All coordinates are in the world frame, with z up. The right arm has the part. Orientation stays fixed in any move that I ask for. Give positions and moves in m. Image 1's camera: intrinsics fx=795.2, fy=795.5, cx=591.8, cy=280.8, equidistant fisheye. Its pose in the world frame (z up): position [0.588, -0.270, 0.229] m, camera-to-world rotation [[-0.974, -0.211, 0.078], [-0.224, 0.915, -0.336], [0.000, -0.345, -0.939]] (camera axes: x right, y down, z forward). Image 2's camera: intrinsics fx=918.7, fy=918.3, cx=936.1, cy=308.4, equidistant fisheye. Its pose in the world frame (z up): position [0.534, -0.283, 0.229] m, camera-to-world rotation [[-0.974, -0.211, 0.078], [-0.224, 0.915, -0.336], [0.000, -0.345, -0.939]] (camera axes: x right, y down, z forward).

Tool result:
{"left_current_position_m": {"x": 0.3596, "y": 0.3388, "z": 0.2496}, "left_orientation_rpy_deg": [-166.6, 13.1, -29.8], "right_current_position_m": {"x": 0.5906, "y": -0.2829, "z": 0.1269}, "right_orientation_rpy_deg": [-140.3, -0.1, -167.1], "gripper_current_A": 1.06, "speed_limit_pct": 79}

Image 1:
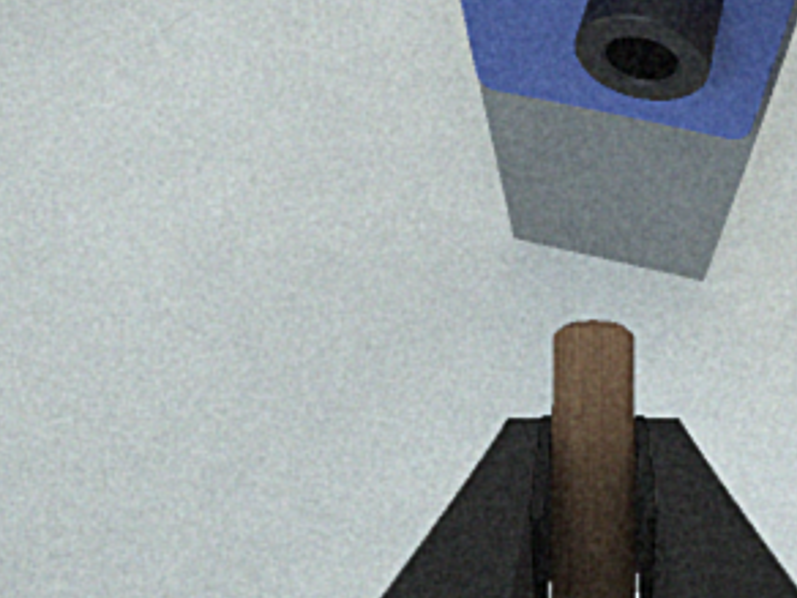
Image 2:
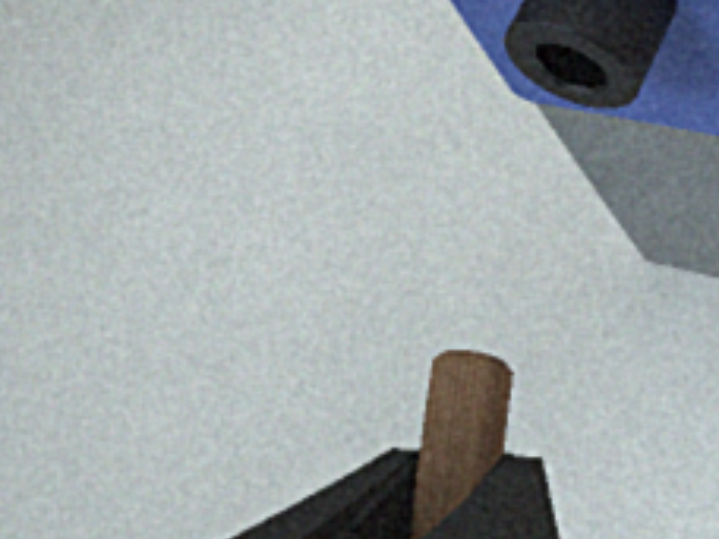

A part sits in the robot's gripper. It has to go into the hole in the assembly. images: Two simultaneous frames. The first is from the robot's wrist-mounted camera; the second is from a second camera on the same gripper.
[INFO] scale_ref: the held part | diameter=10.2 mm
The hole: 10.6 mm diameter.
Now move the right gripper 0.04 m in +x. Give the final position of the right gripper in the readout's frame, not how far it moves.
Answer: {"x": 0.6306, "y": -0.2829, "z": 0.1269}
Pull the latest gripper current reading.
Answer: 1.06 A
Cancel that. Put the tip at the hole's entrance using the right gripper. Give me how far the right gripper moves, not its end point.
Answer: {"x": 0.0022, "y": -0.0399, "z": 0.0021}
